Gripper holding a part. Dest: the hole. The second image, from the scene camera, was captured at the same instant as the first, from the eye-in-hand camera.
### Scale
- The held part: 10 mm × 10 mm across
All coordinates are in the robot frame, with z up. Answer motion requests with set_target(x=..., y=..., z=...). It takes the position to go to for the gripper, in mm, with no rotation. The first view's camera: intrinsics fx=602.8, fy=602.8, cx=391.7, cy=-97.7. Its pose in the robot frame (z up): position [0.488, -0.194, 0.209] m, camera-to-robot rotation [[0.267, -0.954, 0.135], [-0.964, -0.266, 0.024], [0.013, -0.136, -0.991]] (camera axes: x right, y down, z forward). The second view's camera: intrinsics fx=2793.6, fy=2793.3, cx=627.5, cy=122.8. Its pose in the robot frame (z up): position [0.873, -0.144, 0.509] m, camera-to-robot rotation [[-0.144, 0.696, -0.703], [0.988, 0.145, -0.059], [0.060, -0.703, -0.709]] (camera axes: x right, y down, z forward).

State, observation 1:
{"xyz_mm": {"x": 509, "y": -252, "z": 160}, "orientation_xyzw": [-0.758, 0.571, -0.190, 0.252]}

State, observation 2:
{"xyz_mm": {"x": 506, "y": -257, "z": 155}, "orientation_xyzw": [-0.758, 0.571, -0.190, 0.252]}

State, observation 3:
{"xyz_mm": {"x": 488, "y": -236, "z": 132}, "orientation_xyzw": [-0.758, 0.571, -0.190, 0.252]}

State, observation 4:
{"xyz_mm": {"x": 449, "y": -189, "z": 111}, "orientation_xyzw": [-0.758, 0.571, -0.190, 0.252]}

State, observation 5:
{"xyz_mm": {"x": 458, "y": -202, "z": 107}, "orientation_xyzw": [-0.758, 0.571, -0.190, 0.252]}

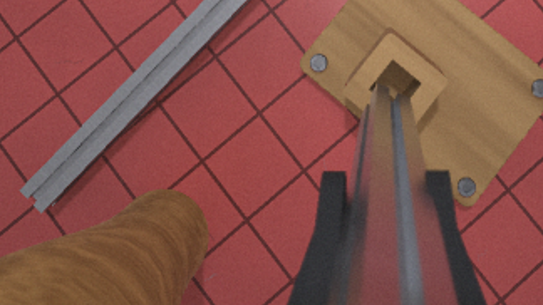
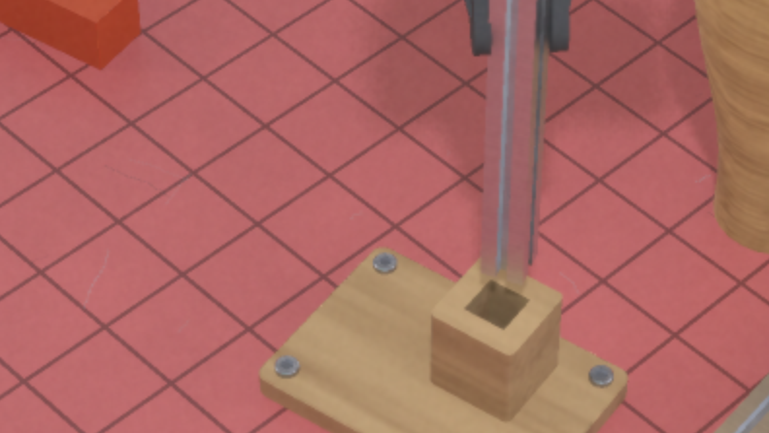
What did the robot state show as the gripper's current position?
{"x": 458, "y": -202, "z": 107}

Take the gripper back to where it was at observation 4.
set_target(x=449, y=-189, z=111)

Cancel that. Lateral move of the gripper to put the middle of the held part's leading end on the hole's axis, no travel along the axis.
set_target(x=463, y=-204, z=107)

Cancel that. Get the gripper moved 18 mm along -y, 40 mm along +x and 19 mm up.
set_target(x=498, y=-220, z=126)

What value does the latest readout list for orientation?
[-0.758, 0.571, -0.190, 0.252]
